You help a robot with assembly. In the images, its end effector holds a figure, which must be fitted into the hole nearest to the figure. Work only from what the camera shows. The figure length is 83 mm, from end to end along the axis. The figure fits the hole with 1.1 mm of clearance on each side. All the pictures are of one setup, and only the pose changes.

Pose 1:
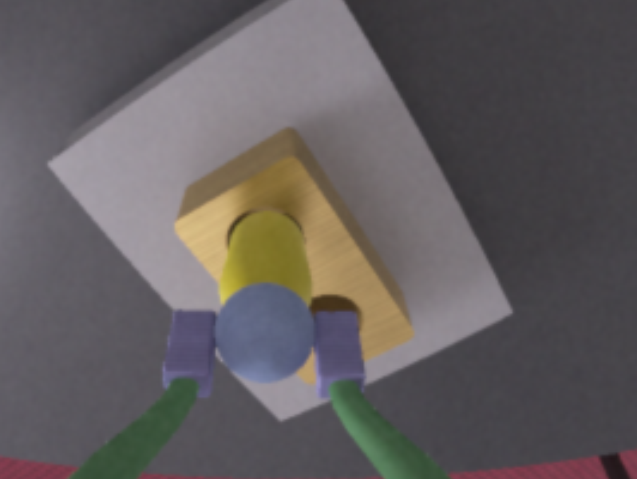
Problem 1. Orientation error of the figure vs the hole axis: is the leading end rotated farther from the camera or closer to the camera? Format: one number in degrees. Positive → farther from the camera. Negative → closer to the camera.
17
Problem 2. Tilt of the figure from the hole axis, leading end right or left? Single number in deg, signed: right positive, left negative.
0
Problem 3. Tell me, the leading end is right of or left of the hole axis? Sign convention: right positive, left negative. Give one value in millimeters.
0.7
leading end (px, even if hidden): [267, 247]

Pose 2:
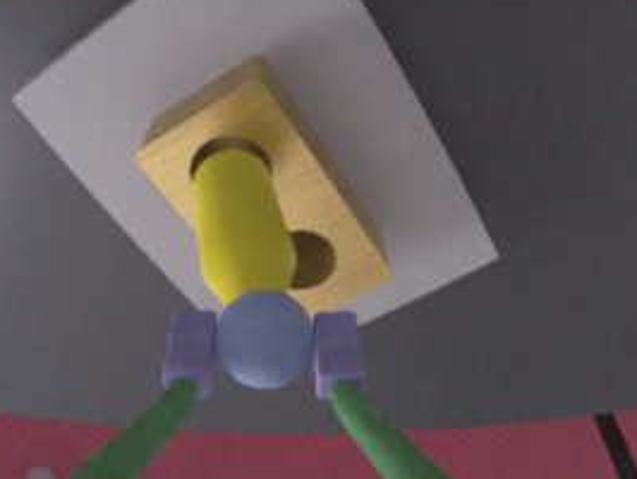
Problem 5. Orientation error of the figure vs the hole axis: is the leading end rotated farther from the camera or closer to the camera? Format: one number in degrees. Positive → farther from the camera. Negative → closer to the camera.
2
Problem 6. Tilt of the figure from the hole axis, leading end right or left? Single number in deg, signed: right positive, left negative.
-9
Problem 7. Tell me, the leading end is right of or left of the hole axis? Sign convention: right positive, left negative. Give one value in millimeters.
0.8
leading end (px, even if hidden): [231, 184]

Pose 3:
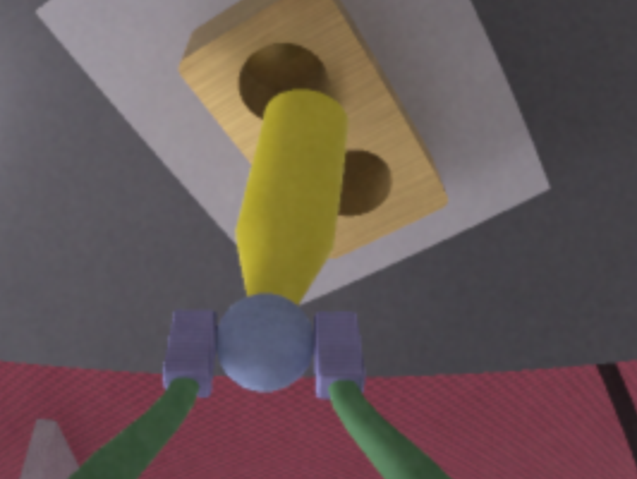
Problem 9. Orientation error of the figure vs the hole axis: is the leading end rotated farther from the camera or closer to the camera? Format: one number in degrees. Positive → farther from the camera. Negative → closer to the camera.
-16
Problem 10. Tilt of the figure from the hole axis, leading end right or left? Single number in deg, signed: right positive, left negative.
10
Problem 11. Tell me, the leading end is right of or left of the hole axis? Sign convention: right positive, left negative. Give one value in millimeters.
6.4
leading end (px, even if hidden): [306, 120]

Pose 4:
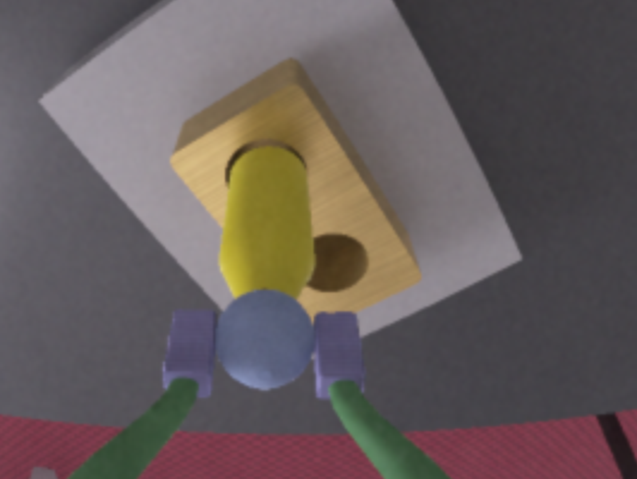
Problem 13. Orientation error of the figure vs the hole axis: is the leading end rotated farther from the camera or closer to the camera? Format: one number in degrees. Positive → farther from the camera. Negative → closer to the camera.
0
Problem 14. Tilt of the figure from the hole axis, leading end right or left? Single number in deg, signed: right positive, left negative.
0
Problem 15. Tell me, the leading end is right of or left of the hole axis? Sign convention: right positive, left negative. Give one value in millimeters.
0.9
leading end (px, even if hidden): [269, 180]

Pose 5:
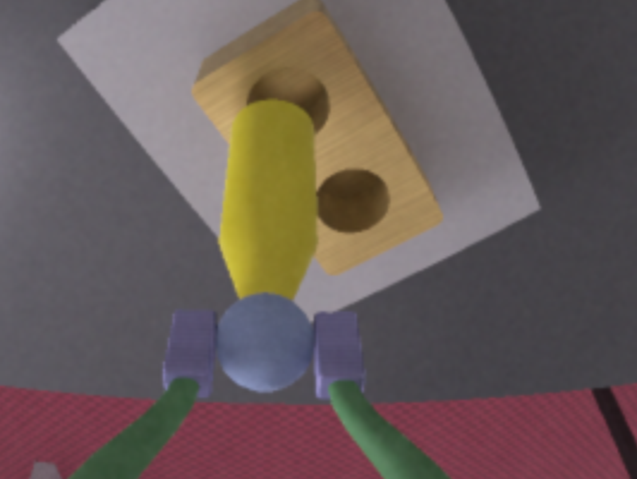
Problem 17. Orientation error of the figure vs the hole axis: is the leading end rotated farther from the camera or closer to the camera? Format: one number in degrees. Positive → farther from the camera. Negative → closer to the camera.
-17
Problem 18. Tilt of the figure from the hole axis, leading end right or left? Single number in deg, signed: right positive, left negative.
1
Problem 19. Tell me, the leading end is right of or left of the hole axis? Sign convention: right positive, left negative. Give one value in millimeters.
-5.0
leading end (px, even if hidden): [272, 131]

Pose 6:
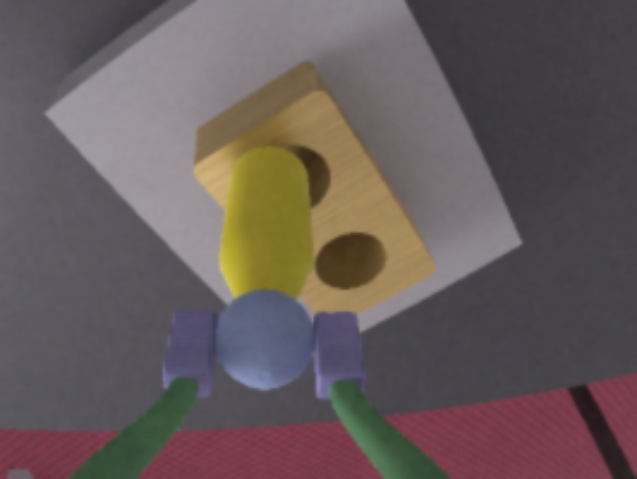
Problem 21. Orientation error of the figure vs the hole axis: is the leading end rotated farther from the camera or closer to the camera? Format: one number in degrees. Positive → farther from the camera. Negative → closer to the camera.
3
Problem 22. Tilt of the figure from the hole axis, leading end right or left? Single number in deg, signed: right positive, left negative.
5
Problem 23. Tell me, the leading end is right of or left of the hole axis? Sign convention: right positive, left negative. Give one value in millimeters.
-6.7
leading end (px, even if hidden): [269, 180]

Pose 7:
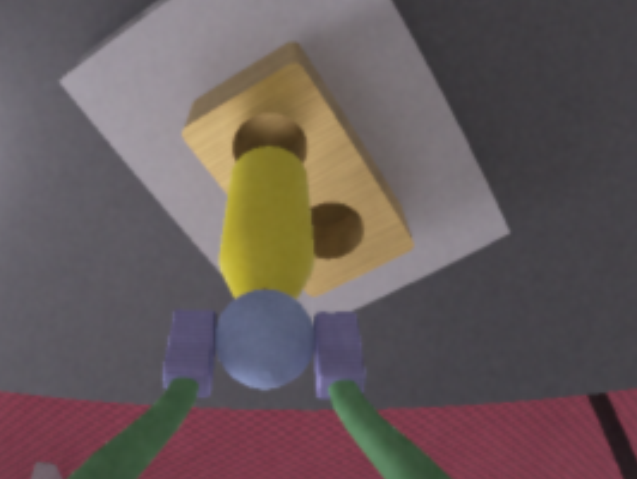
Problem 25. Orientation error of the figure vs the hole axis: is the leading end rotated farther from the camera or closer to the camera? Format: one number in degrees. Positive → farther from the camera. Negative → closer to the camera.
0
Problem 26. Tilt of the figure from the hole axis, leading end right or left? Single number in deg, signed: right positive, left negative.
0
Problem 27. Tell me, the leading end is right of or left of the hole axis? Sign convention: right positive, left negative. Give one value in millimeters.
0.0
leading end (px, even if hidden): [269, 180]

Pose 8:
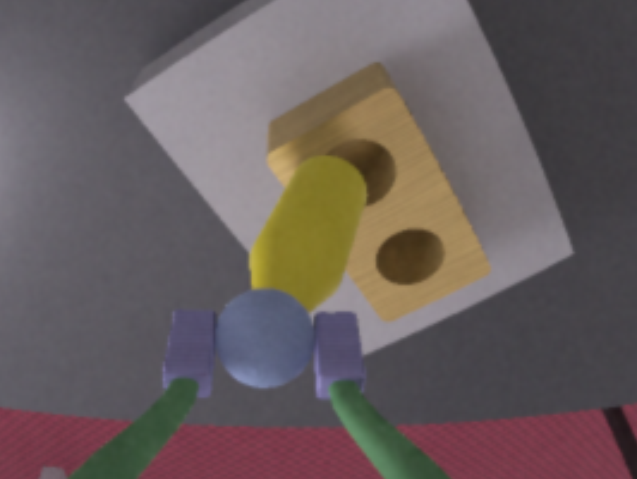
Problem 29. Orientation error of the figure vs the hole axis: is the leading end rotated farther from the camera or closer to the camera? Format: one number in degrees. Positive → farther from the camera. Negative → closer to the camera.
5
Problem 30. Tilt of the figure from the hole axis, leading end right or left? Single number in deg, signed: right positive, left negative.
15
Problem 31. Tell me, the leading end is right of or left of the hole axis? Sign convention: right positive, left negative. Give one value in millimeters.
-10.5
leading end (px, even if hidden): [328, 190]
